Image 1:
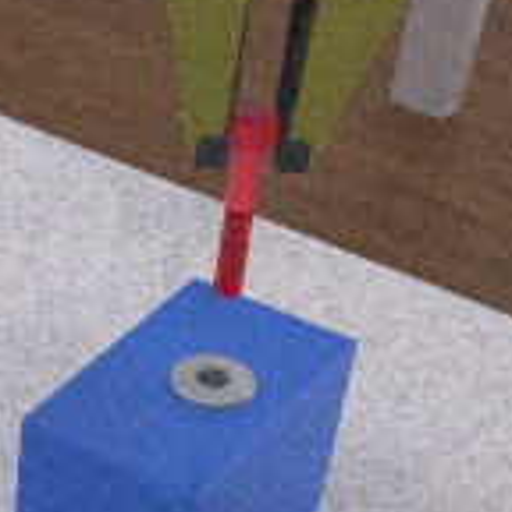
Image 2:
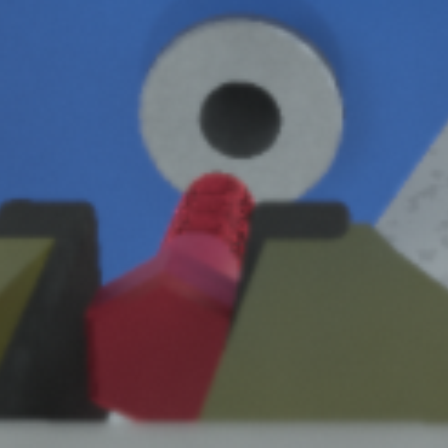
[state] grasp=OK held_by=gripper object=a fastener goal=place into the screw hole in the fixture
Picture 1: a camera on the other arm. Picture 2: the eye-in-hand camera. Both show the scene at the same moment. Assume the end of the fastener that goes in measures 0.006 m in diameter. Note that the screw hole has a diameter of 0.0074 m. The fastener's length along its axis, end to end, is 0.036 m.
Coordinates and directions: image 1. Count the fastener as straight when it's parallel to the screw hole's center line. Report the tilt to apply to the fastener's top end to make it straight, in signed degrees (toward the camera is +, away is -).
+7°
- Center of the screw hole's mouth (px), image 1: [213, 378]
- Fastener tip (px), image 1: [226, 293]
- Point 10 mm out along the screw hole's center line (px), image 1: [219, 337]
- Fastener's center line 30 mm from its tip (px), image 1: [249, 146]
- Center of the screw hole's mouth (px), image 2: [240, 120]
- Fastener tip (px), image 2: [218, 207]
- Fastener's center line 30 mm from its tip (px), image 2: [177, 326]
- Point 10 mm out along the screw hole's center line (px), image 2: [231, 158]
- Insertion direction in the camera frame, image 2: [0.02, -0.43, 0.90]
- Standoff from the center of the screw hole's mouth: 21 mm
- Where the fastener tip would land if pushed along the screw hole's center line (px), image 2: [238, 123]
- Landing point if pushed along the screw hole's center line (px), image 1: [212, 378]
